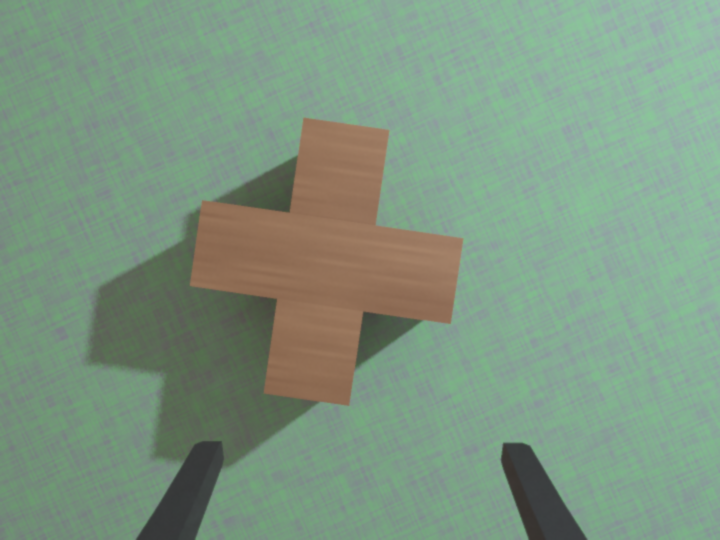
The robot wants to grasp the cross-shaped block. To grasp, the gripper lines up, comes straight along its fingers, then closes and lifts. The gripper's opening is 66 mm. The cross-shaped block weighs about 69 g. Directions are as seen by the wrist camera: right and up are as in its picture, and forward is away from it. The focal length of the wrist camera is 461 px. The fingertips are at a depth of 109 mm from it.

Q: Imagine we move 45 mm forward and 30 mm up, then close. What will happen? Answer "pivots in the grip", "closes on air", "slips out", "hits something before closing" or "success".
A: success

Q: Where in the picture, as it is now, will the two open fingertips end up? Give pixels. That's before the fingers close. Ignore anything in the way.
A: [261, 307] and [459, 308]

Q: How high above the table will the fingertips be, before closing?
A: 17 mm

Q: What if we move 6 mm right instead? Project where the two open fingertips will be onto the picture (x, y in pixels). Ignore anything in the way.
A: [250, 449] and [529, 451]

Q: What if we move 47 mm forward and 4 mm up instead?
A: [263, 384] and [458, 384]
